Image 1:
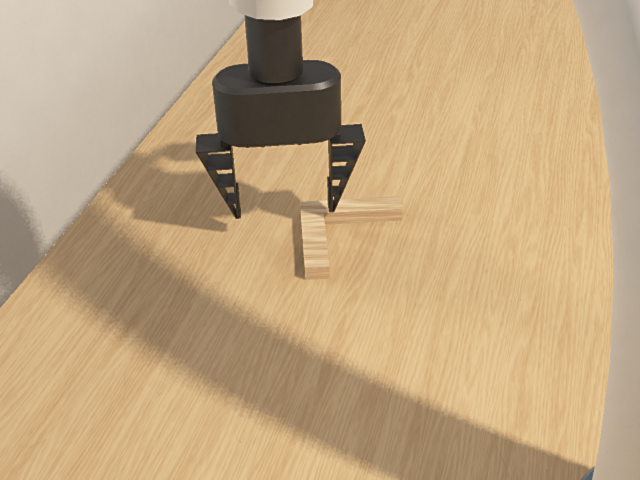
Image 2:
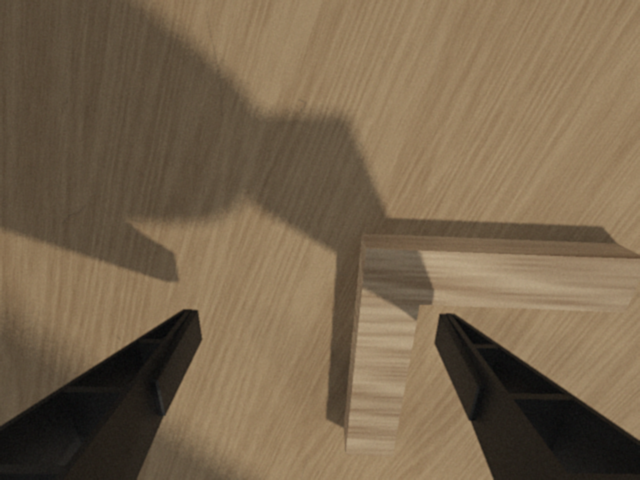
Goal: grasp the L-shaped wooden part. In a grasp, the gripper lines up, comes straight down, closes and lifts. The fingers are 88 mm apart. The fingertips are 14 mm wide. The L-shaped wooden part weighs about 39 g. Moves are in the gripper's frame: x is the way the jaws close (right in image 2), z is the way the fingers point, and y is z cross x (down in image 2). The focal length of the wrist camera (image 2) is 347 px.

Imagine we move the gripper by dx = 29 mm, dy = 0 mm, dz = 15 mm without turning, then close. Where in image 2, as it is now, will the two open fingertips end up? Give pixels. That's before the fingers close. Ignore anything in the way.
(282, 304) and (495, 308)

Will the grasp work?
No
